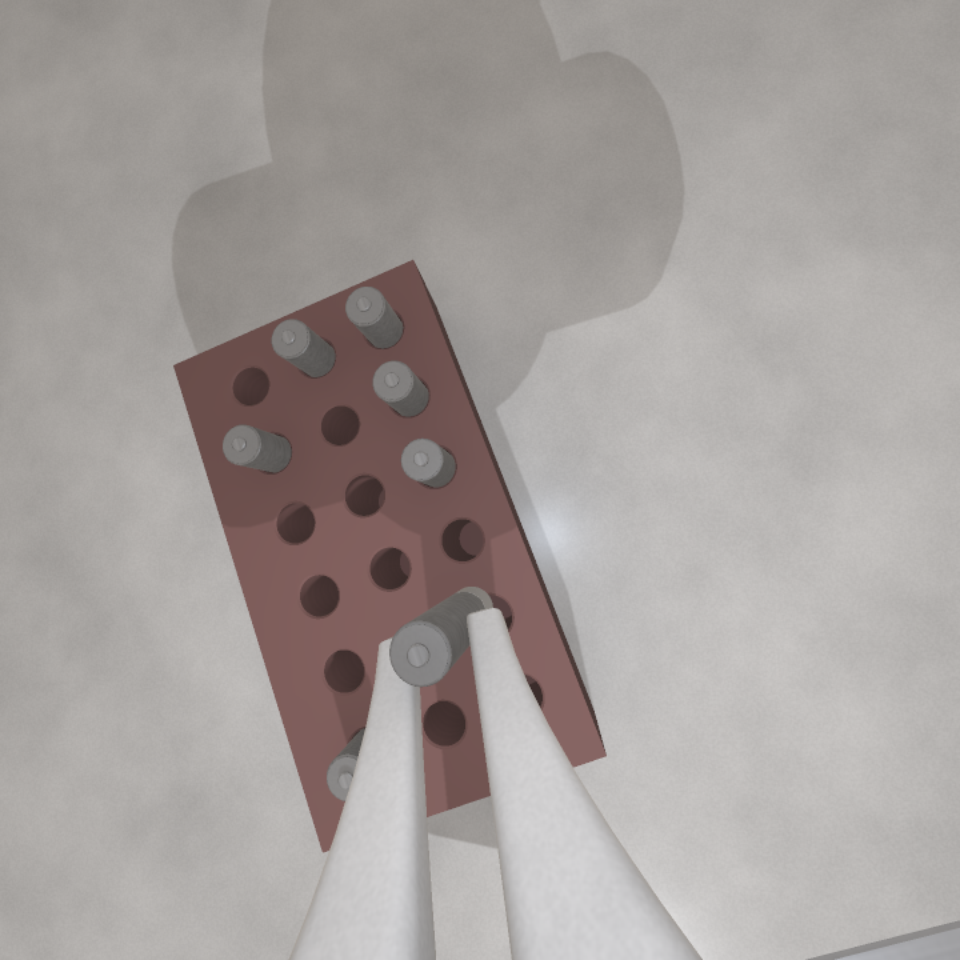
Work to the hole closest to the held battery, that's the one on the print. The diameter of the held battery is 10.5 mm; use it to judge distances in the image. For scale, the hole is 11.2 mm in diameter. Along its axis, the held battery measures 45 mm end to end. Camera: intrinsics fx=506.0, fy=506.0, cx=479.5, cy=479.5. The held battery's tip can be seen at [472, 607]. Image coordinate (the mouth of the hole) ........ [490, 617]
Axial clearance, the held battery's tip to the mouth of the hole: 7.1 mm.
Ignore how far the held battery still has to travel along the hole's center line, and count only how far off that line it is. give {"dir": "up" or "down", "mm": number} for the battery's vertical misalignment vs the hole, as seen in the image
{"dir": "up", "mm": 3.3}
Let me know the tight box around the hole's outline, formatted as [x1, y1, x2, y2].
[469, 595, 512, 639]
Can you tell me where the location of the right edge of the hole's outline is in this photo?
[512, 617]
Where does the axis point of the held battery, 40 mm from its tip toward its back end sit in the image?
[426, 648]
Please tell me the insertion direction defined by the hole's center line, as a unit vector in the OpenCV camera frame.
[0.13, 0.09, 0.99]
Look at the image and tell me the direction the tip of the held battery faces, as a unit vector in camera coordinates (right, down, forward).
[0.18, 0.08, 0.98]
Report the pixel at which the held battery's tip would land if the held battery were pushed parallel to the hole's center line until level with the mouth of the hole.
[476, 603]
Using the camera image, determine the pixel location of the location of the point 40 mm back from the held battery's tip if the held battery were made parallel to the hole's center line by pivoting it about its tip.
[439, 644]
